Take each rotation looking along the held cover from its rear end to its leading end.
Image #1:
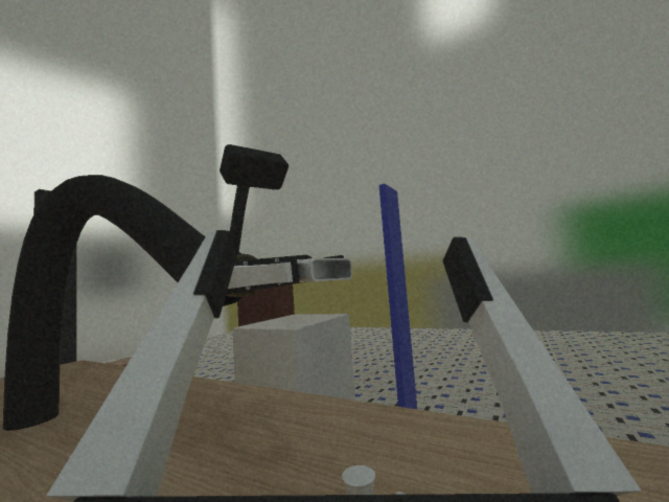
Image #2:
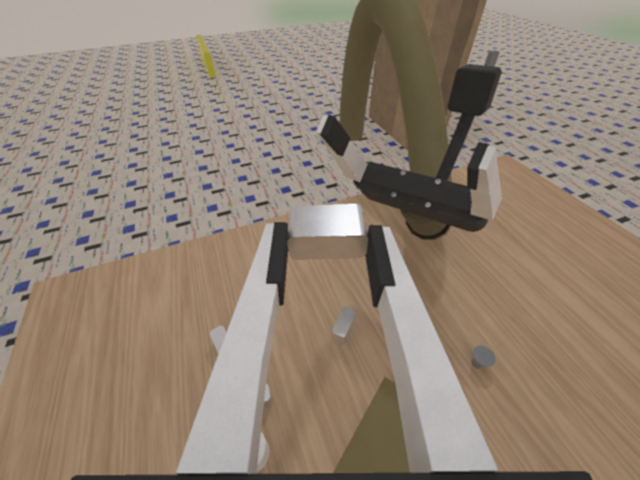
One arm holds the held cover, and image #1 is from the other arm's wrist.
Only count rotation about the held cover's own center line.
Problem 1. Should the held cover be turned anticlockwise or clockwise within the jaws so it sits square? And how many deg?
Clockwise, 5 degrees
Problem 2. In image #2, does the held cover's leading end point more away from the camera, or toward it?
Away
